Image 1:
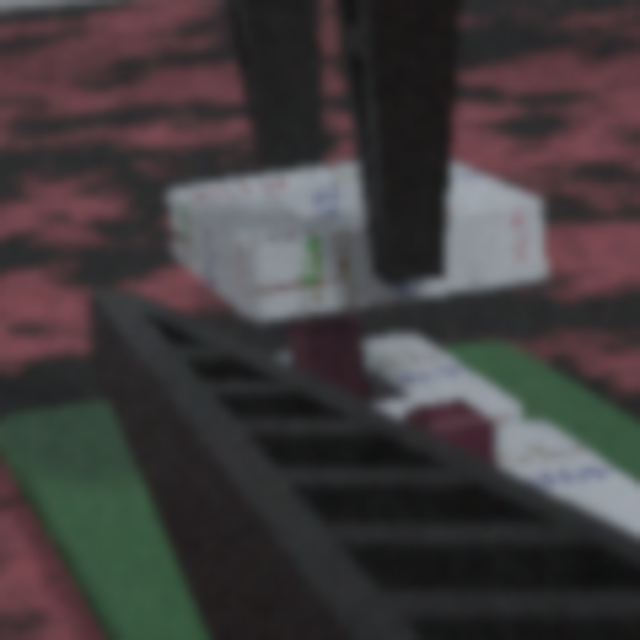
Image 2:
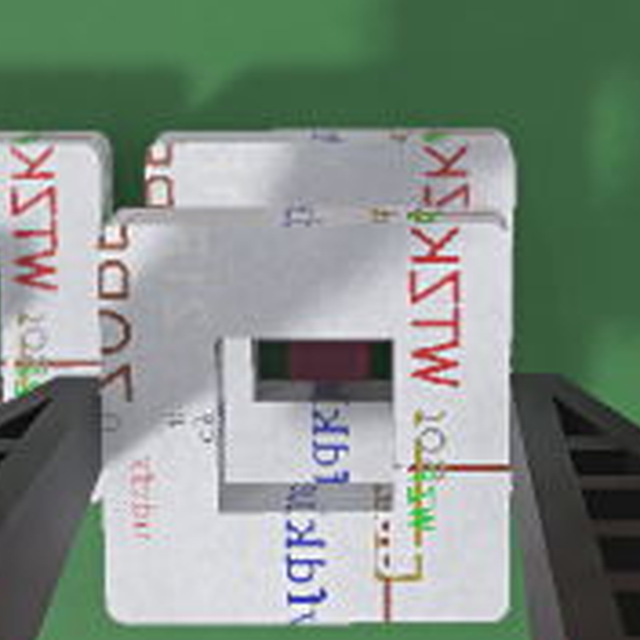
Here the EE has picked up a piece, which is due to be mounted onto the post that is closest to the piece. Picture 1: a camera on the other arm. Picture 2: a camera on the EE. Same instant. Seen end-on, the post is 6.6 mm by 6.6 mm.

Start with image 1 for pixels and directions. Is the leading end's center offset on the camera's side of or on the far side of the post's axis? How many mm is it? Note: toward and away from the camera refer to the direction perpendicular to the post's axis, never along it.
0.3 mm to the camera's side

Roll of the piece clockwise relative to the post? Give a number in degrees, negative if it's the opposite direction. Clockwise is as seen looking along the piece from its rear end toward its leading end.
0

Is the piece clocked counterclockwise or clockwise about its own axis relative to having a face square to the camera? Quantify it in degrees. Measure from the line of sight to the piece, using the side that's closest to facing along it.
18° counterclockwise

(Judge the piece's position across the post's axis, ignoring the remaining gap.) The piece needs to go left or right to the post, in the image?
Left

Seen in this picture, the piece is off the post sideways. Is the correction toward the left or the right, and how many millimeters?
Toward the left, 3.4 mm
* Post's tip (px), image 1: [323, 316]
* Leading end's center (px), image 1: [350, 267]
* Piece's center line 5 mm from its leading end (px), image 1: [346, 224]
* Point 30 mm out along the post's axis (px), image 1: [299, 58]
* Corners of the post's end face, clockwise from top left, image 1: [295, 314], [337, 308], [352, 318], [309, 325]
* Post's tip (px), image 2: [327, 346]
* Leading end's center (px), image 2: [309, 399]
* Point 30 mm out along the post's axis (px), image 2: [312, 441]
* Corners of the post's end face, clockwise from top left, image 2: [297, 318], [356, 317], [357, 375], [298, 376]
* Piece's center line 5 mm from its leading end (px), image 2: [307, 415]
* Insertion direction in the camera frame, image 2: [0.01, -0.16, 0.99]
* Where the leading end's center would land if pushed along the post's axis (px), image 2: [312, 383]
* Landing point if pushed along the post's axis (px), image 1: [354, 315]

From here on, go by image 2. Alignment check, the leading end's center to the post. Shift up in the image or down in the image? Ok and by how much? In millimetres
3.2 mm up

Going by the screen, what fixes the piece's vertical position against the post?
Bring it higher
